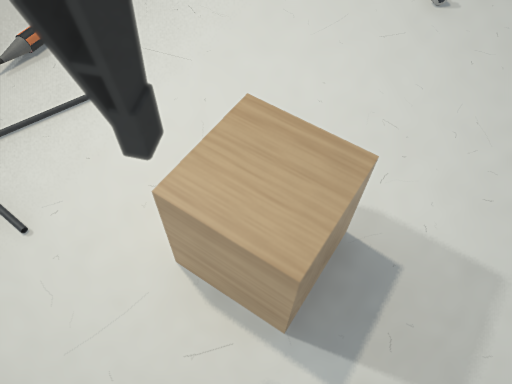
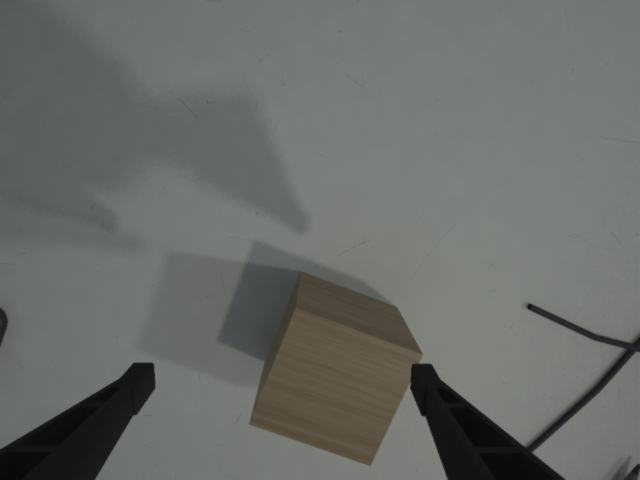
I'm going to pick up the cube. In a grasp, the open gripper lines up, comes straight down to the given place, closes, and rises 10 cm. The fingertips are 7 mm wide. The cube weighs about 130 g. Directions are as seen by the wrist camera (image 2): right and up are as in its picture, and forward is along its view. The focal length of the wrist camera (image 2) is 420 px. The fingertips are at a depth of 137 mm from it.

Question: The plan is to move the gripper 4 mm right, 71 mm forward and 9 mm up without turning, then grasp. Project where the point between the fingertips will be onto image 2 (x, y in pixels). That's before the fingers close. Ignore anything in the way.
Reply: [304, 310]

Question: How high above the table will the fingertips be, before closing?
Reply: 35 mm

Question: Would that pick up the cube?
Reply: No.
